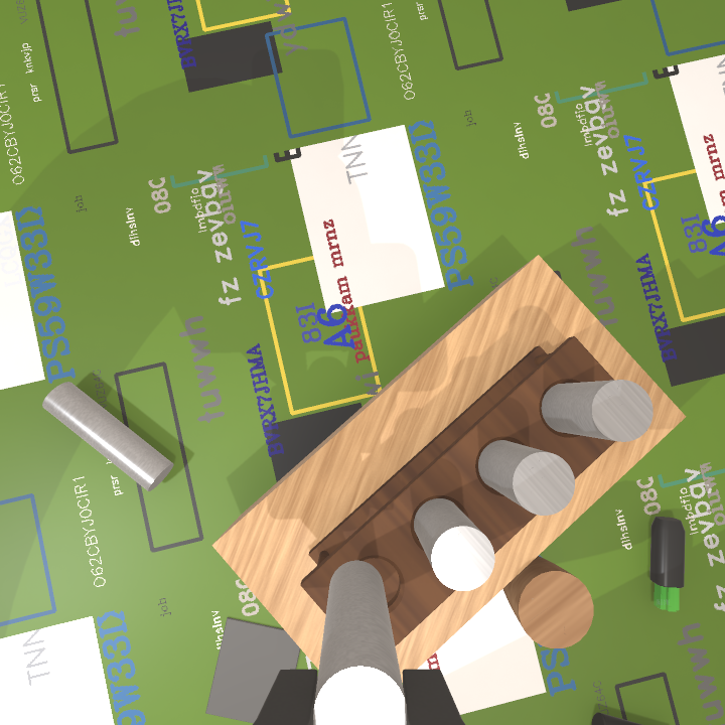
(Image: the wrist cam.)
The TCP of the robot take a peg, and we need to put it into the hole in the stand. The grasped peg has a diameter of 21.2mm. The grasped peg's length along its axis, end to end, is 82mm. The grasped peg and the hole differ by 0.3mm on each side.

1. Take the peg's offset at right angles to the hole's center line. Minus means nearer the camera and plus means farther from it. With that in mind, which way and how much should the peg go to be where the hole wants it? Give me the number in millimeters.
+4.1 mm
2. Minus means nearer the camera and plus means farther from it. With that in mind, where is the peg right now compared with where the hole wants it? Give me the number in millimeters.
-4.1 mm
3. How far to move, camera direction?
4.1 mm away from the camera.
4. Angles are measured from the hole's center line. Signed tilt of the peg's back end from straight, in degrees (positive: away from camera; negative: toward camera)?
-2°
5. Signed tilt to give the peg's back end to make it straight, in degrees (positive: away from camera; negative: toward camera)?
+2°
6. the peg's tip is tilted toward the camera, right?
no
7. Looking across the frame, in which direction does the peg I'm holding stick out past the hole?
To the left.
